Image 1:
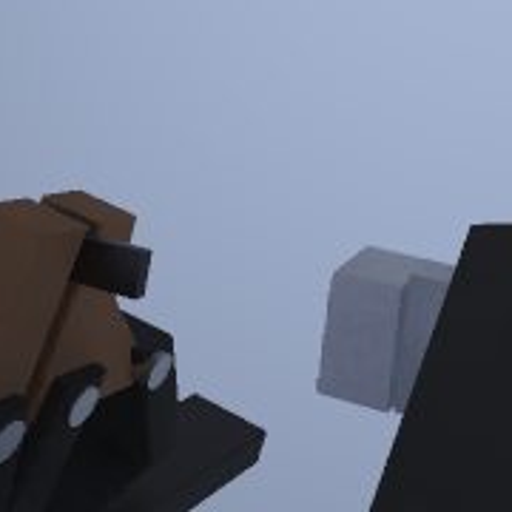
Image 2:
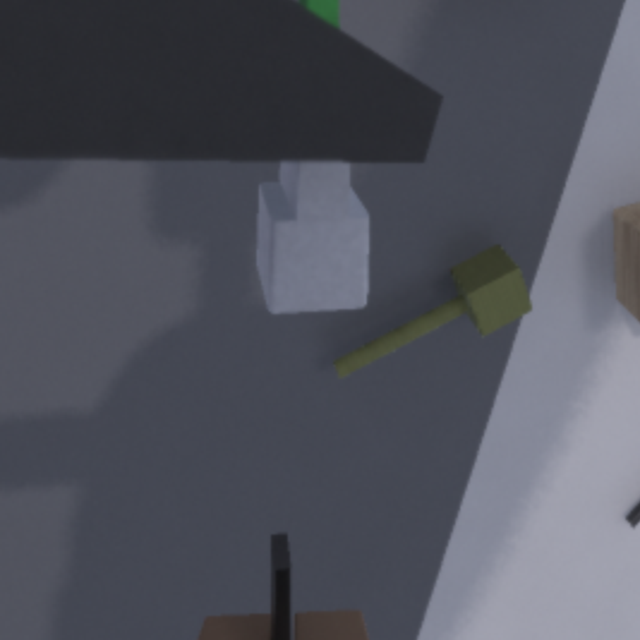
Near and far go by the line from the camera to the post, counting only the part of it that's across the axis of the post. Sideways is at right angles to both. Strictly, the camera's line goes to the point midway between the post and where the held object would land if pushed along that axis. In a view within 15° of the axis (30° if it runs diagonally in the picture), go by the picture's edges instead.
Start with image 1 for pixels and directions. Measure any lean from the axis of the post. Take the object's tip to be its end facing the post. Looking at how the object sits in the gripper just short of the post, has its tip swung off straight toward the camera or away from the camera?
Its tip has swung 2.1° toward the camera.
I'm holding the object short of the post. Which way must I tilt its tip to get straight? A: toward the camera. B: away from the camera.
B
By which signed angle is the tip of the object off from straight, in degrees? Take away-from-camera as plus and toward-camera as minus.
-2.1°
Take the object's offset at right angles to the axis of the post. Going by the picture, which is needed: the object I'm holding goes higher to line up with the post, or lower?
lower
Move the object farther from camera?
No
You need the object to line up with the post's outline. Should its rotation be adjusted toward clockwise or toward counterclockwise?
It should be adjusted toward clockwise.
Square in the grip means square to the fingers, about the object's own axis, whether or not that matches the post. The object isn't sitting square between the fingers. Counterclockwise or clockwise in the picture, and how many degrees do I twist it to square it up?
Counterclockwise, 22.8°
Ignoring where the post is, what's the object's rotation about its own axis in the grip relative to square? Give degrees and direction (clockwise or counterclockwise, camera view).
22.8° clockwise
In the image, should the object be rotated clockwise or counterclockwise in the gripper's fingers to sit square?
counterclockwise
